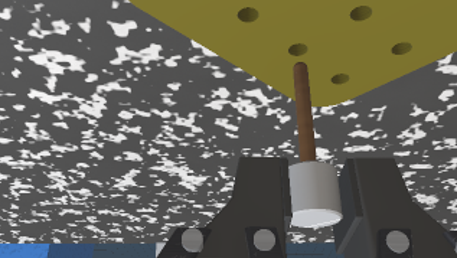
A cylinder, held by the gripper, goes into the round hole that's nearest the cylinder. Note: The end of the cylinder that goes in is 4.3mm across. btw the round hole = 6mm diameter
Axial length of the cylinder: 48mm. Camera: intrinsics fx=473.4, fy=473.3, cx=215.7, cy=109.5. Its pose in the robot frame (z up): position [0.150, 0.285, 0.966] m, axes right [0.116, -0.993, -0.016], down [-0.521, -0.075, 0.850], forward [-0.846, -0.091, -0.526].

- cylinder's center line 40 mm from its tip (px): (311, 190)

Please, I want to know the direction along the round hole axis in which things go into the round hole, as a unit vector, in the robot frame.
[0.00, 0.00, -1.00]
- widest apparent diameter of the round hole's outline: 20 px
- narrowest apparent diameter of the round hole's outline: 12 px
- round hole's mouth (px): (298, 49)
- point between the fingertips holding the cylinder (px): (309, 180)

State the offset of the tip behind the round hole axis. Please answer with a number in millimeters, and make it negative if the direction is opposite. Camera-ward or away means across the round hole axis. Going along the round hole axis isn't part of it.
-0.7
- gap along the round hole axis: 5.6 mm

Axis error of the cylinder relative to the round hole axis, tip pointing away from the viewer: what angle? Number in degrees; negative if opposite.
-1
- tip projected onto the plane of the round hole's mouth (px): (298, 48)
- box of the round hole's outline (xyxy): [288, 43, 308, 55]

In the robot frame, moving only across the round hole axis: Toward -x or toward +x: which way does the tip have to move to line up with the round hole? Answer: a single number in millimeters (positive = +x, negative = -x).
-0.7
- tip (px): (299, 63)

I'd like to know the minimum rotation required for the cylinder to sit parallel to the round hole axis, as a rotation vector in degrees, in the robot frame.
[0, 1, 0]
